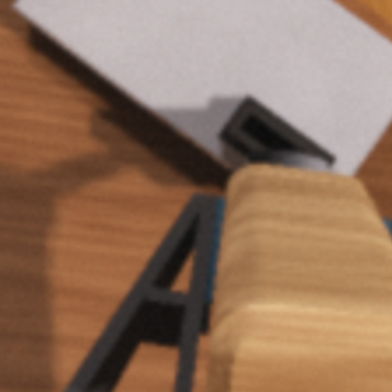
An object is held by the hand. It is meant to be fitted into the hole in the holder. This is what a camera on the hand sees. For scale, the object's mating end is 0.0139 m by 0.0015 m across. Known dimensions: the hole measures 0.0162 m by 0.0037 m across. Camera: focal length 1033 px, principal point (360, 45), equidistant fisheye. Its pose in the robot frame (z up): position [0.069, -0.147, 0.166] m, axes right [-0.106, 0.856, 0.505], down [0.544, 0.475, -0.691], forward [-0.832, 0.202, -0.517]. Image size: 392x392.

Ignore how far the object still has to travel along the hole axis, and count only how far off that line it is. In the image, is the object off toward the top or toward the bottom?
Bottom
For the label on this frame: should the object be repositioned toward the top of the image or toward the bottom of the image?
Top
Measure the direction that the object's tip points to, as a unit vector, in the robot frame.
[-0.85, 0.08, -0.52]
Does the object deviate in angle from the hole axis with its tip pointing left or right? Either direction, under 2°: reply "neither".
neither
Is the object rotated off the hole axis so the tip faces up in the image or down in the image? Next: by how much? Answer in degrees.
up, 10.0°
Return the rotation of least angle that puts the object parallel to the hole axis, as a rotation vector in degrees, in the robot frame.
[2, -8, -5]
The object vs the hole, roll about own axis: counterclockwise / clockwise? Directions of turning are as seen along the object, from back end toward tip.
counterclockwise
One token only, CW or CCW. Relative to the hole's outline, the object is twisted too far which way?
CCW
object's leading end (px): (284, 153)
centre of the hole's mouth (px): (279, 145)
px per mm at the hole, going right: 5.3
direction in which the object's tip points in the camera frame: [-0.10, -0.07, 0.99]
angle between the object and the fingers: 31.3°
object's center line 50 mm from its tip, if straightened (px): (292, 151)
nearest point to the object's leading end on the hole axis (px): (279, 145)
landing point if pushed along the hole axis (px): (284, 153)
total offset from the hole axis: 1.7 mm
